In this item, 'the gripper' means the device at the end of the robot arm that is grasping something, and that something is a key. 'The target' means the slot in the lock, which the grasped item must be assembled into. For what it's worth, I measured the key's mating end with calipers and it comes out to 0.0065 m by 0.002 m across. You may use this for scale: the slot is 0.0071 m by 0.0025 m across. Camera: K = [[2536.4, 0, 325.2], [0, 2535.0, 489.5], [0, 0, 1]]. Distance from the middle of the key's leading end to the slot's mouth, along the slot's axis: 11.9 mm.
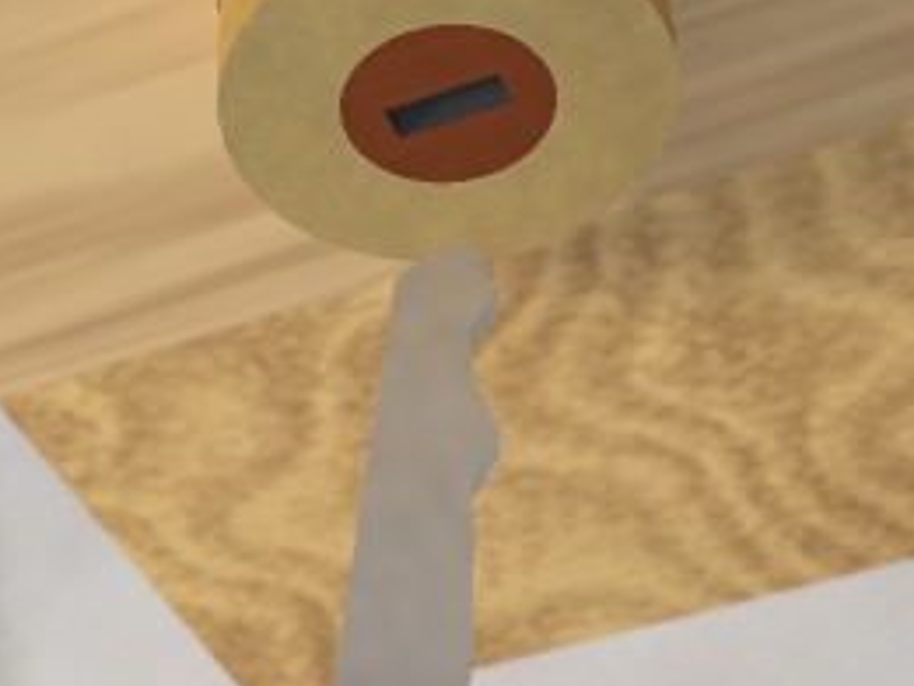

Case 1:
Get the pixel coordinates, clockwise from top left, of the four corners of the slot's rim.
(383, 110), (498, 72), (513, 101), (399, 138)
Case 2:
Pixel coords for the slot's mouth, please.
(448, 105)
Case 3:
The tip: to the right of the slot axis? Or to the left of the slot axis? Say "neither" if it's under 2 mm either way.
neither
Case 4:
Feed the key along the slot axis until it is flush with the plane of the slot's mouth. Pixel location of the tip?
(448, 106)
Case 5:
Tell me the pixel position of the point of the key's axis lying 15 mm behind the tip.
(433, 463)
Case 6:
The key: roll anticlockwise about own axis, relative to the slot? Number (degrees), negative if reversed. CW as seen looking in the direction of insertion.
-23
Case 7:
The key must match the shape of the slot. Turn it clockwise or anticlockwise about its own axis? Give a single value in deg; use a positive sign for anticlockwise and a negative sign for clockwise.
23
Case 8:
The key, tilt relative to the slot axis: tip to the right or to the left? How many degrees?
8° right
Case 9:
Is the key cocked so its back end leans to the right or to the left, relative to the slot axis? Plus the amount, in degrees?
8° left
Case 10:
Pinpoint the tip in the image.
(459, 258)
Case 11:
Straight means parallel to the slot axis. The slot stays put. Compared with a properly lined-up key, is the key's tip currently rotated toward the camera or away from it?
The tip is rotated 4° away from the camera.
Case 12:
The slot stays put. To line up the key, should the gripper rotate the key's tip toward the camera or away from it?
Rotate the tip 4° toward the camera.
